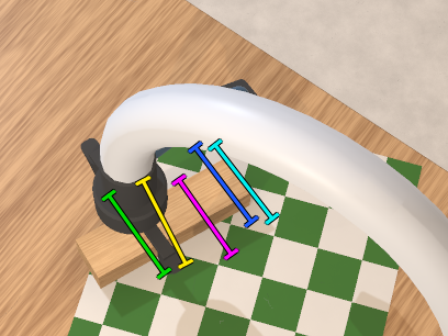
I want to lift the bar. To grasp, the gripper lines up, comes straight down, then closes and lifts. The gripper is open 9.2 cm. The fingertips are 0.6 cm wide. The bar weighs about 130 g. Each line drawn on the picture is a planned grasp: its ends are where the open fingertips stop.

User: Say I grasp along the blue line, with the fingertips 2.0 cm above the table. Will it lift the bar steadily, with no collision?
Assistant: Yes.
